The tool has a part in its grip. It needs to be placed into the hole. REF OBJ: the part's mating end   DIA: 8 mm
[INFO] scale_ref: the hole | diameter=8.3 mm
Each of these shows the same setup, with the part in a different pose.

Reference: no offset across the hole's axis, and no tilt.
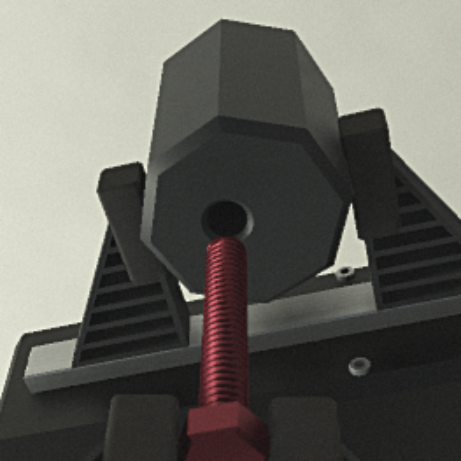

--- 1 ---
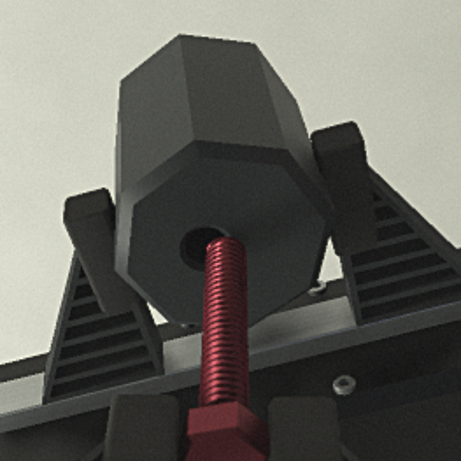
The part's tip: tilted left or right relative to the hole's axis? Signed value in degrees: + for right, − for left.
6

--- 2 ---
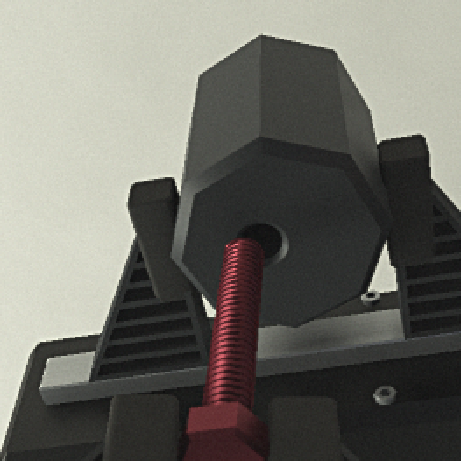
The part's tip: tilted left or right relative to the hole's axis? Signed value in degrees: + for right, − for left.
2

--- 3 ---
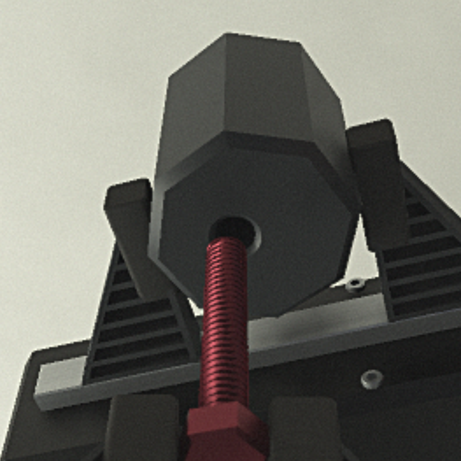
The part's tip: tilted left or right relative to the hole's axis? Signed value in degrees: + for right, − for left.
0

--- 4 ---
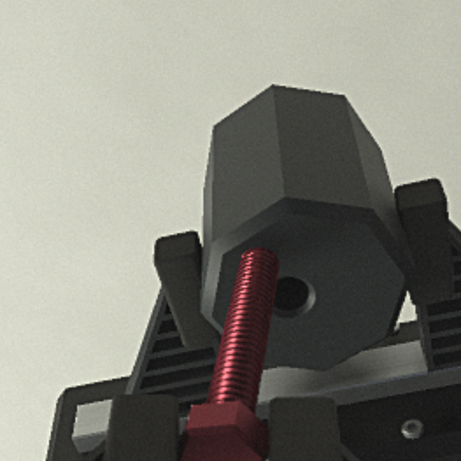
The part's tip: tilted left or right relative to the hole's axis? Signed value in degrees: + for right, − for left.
8

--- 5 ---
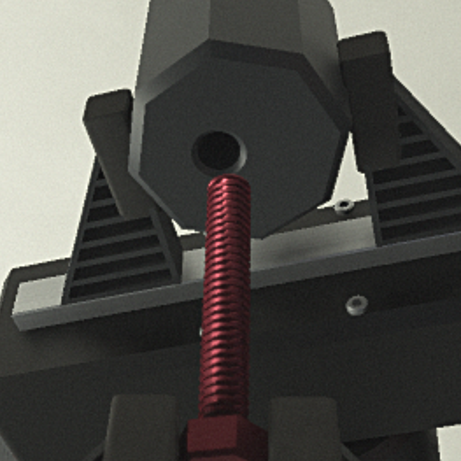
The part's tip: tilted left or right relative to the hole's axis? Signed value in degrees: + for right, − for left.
0

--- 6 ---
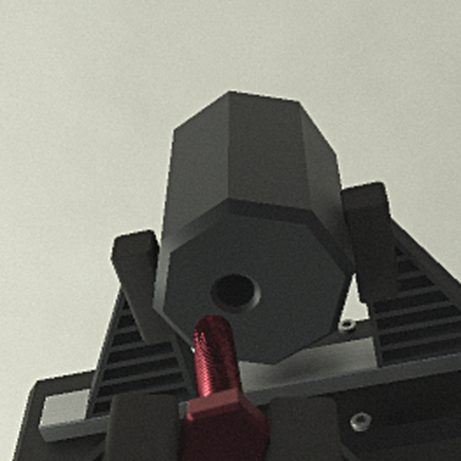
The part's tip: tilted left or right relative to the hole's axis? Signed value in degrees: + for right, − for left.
-3

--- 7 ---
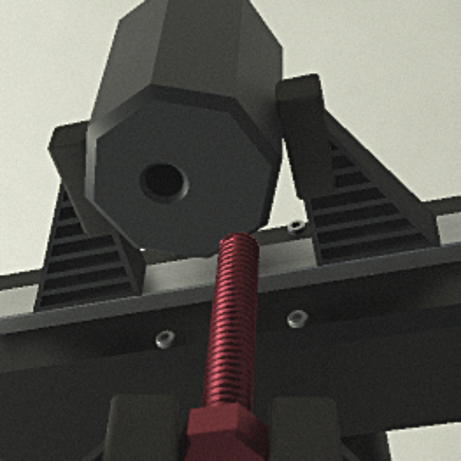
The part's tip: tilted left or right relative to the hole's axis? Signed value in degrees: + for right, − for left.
1
